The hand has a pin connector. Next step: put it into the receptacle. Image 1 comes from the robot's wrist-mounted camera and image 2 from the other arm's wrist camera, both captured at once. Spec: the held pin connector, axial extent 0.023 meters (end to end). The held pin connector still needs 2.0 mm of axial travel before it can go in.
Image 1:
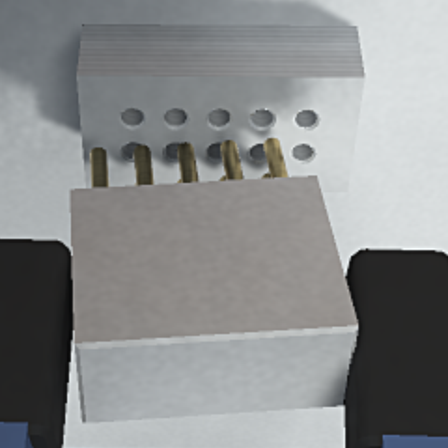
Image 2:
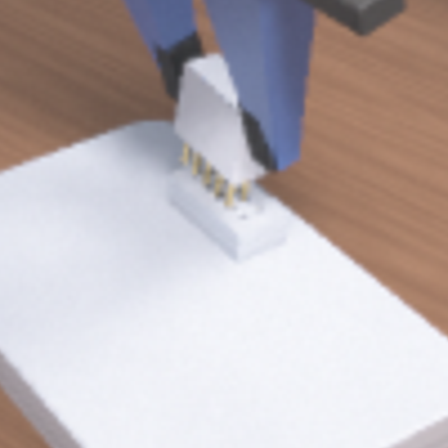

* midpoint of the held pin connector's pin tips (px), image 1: [185, 166]
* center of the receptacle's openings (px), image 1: [218, 136]
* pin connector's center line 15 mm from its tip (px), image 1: [204, 293]
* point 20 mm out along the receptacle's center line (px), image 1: [220, 320]
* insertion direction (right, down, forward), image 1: [0.02, -0.75, 0.66]
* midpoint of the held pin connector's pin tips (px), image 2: [213, 180]
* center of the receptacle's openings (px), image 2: [227, 193]
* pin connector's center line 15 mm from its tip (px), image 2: [224, 118]
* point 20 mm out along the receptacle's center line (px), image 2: [231, 106]
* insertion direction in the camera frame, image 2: [0.02, 0.90, 0.43]
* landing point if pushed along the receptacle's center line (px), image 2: [213, 189]
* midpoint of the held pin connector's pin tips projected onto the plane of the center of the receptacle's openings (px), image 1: [185, 151]
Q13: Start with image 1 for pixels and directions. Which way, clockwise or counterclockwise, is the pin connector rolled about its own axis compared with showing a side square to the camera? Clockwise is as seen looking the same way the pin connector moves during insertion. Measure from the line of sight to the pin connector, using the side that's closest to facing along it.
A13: clockwise
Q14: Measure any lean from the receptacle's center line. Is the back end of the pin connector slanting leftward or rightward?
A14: It slants rightward.
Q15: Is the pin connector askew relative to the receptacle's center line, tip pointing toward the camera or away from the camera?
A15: away
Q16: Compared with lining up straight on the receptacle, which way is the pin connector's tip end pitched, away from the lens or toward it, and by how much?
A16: Away from the lens, 3°
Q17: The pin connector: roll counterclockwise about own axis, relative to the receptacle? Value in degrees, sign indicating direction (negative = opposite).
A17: 0
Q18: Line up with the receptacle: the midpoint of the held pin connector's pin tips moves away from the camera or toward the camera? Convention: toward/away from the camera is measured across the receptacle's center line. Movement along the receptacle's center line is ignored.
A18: toward
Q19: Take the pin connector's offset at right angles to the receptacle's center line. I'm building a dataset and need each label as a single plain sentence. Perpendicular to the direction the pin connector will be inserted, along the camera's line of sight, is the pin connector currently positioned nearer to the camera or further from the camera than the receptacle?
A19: It is positioned further from the camera.
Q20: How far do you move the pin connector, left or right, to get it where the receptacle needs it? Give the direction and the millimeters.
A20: 2.7 mm right
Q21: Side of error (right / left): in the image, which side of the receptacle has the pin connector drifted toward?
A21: Left
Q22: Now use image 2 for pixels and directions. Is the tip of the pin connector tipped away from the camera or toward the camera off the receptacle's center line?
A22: away
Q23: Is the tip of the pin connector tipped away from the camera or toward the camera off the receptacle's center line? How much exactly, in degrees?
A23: 2° away
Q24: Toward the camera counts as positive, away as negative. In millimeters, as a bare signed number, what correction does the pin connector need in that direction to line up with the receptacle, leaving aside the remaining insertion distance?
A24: 1.1
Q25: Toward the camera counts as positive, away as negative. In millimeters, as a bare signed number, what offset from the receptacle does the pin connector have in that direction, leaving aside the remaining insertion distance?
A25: -1.1
